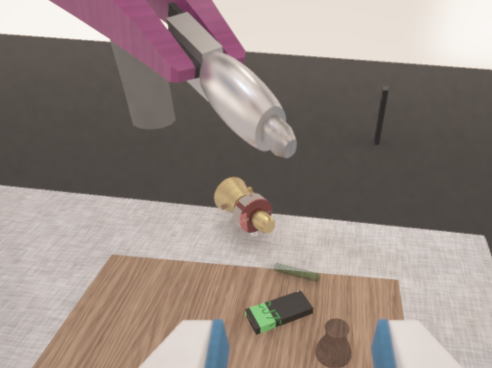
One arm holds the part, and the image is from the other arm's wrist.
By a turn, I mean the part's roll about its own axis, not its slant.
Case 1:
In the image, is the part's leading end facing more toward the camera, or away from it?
Toward
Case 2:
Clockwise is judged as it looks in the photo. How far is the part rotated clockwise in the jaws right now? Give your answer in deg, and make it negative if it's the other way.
-9
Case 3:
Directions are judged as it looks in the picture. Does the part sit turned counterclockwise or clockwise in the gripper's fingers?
Counterclockwise
